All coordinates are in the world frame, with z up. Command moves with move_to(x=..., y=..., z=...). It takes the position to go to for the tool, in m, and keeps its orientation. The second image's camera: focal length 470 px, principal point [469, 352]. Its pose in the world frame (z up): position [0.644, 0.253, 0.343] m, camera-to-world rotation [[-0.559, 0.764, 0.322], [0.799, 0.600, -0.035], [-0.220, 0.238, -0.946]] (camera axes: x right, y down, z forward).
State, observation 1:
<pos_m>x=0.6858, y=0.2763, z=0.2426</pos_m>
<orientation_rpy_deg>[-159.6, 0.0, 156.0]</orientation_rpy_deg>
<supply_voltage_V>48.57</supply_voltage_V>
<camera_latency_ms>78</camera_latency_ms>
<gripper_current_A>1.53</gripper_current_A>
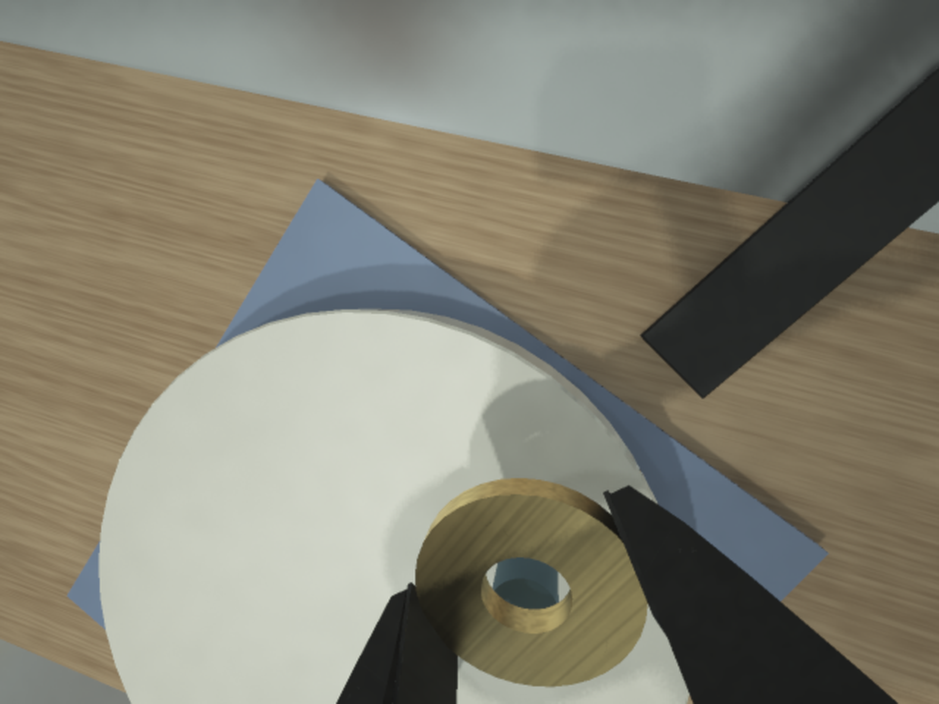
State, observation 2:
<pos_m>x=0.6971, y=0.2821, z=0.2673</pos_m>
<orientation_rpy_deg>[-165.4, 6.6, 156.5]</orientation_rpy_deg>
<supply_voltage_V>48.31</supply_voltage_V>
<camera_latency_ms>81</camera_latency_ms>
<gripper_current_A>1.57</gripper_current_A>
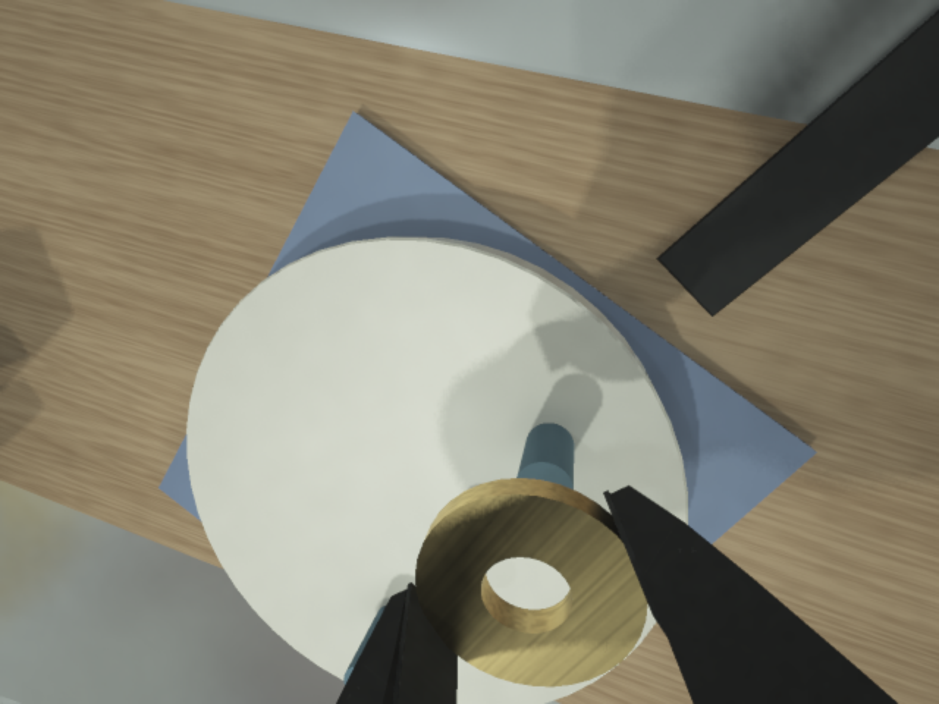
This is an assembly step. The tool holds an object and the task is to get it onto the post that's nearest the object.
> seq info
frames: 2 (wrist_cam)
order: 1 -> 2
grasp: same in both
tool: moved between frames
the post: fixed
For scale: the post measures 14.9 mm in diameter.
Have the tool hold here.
move_to(x=0.6971, y=0.2821, z=0.2673)

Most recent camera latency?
81 ms
